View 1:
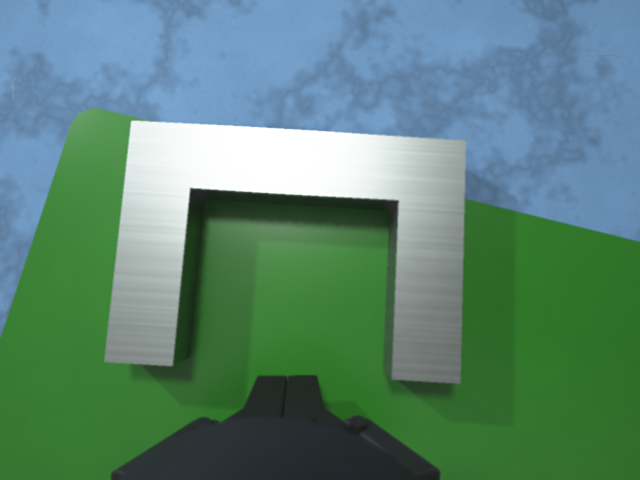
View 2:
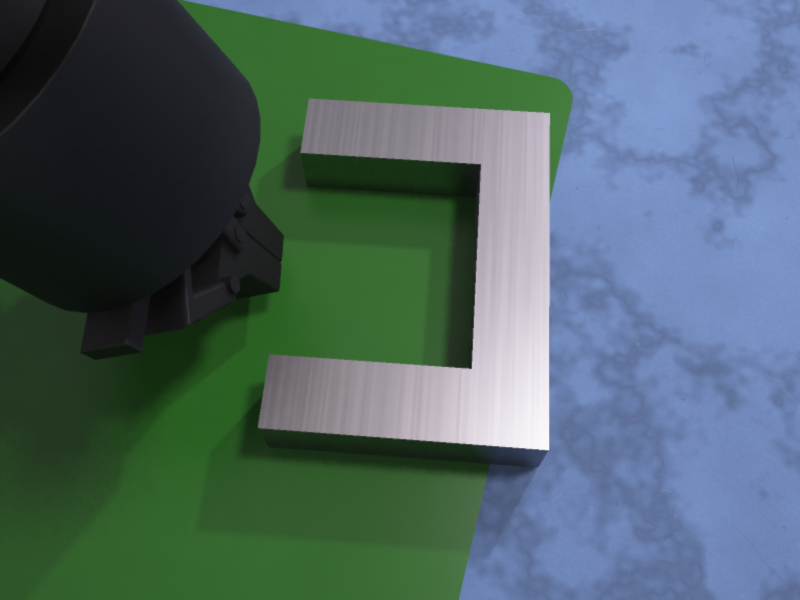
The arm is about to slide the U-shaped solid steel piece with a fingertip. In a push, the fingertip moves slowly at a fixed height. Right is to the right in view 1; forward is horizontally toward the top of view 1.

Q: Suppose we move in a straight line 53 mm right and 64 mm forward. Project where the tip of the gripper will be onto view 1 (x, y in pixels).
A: (446, 209)

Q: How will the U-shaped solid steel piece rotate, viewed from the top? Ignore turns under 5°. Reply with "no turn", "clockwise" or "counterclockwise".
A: counterclockwise
